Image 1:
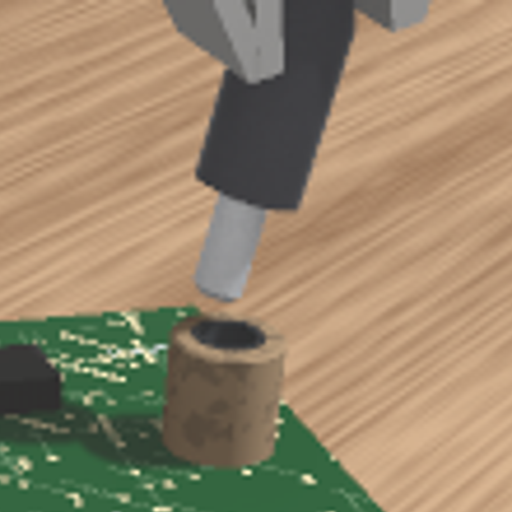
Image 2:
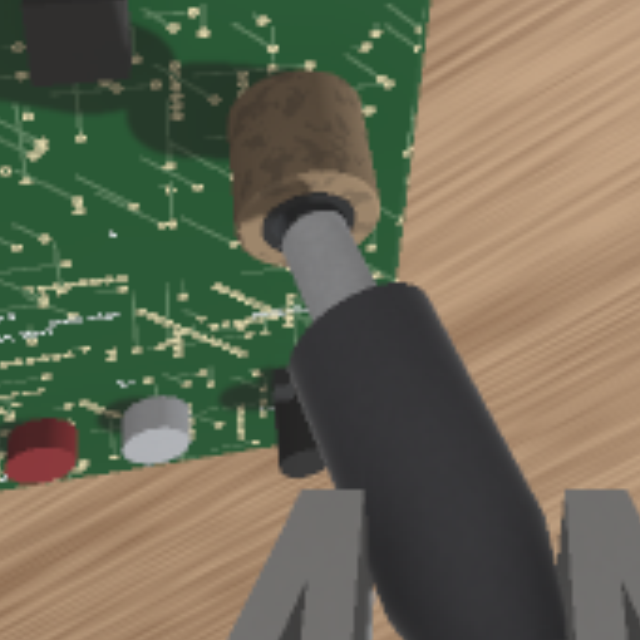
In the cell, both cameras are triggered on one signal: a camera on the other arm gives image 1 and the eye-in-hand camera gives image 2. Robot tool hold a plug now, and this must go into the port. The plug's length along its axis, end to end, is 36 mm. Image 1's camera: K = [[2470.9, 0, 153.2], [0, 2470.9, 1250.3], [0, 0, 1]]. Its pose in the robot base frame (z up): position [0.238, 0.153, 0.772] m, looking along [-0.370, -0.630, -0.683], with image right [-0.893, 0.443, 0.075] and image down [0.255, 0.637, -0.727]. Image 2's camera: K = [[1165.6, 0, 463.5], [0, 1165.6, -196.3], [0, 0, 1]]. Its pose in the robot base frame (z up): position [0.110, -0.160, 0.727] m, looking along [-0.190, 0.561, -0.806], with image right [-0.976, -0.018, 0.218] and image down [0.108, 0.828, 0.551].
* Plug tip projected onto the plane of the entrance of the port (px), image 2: (305, 197)
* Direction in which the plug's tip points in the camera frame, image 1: [-0.29, 0.78, 0.56]
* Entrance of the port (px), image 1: (228, 335)
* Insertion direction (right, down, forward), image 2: [-0.22, -0.55, 0.81]
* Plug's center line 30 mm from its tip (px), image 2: (477, 586)
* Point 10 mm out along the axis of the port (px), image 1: (237, 241)
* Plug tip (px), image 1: (215, 294)
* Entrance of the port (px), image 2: (309, 223)
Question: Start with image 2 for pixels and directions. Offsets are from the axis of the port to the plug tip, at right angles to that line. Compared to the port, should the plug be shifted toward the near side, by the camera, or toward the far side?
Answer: Toward the far side, 4 mm.
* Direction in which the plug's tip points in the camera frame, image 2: [-0.45, -0.49, 0.74]
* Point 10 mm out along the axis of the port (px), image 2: (323, 329)
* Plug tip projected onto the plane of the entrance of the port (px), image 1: (212, 322)
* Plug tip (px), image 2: (309, 227)
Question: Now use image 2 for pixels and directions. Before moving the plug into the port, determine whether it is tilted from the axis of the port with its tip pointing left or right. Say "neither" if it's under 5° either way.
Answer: Left
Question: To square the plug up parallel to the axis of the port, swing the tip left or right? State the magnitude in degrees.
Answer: Right, 14°
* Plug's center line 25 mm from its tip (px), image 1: (289, 51)
